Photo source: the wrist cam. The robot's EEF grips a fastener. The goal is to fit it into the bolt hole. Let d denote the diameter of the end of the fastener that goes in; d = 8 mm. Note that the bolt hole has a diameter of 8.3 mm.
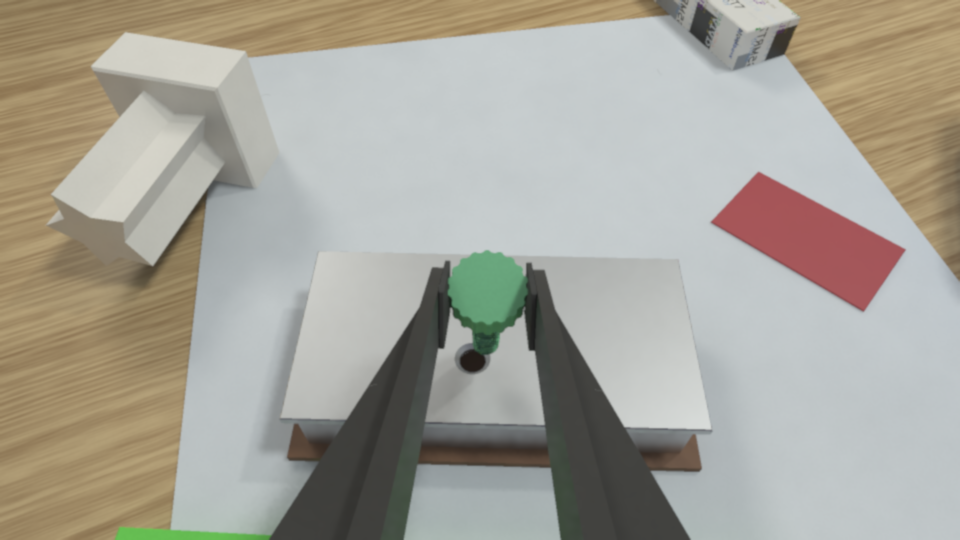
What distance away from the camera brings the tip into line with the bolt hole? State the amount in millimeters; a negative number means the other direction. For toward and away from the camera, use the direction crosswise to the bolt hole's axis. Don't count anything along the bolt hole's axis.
2
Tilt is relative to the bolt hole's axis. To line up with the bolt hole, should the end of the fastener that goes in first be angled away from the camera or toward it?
toward
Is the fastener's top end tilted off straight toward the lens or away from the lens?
Toward the lens, 11 degrees.
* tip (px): [485, 342]
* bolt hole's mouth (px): [472, 358]
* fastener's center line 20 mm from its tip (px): [486, 317]
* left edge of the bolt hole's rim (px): [459, 358]
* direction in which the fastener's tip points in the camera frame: [0.00, 0.43, 0.90]
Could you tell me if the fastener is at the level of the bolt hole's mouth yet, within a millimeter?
no
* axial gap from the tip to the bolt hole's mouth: 12 mm
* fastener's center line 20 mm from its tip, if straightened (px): [486, 304]
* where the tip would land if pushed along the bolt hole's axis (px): [485, 362]
